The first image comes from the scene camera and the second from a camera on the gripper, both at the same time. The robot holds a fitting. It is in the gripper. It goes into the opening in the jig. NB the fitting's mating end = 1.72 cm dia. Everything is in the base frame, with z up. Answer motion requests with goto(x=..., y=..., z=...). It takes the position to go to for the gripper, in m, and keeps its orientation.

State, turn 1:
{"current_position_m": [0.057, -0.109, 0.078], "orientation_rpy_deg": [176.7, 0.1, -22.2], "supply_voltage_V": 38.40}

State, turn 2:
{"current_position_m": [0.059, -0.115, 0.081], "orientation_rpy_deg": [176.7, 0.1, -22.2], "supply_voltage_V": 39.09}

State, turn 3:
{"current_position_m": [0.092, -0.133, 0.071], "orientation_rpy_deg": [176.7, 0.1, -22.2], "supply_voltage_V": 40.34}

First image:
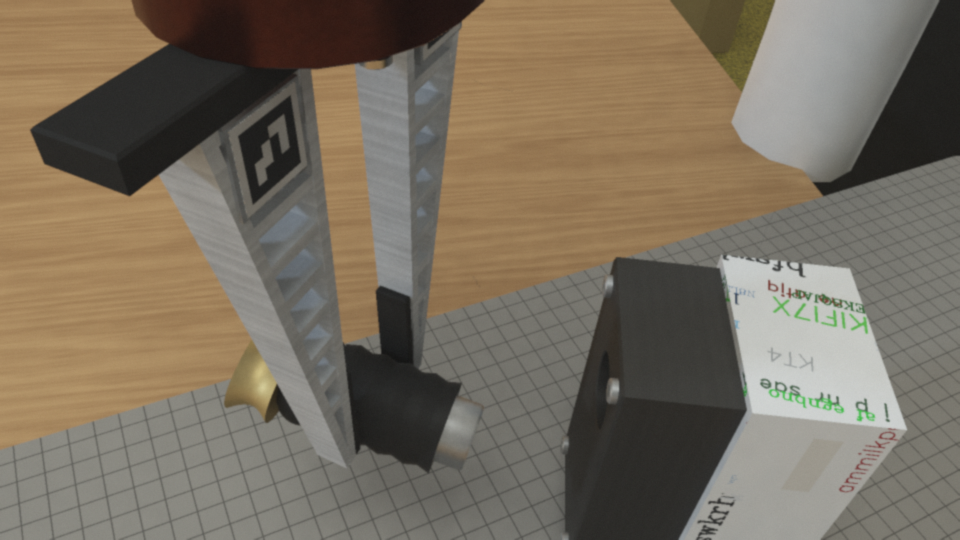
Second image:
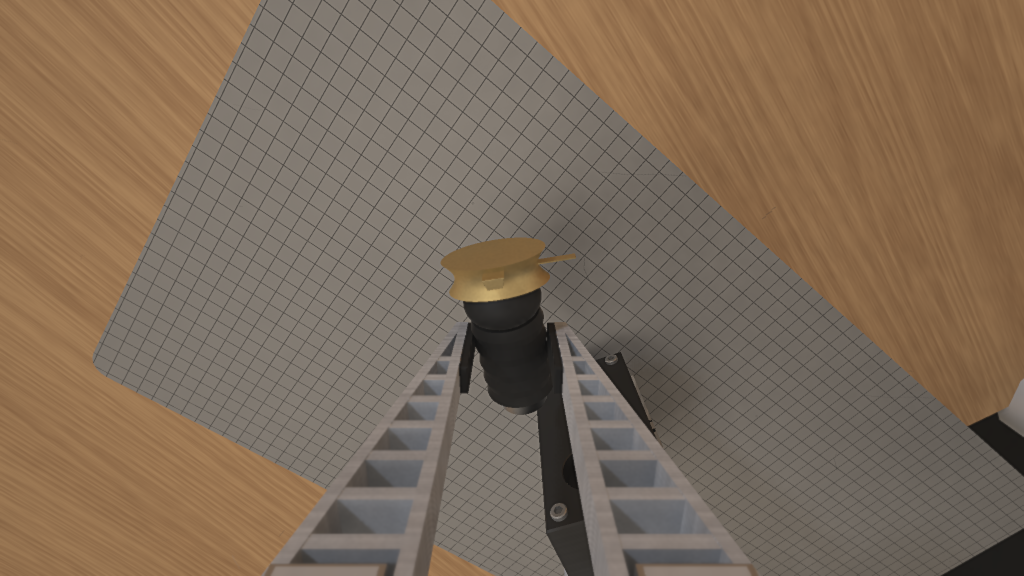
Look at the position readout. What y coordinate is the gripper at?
-0.133
